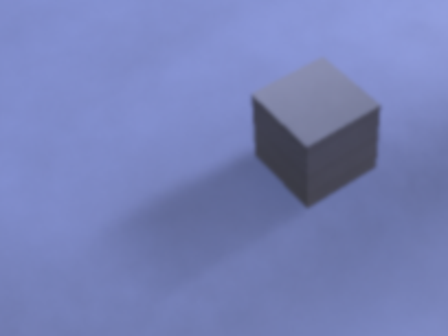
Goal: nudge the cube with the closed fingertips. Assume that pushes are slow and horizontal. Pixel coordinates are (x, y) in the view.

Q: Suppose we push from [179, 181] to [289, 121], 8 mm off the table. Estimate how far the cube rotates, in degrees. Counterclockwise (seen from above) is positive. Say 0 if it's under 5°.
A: -25
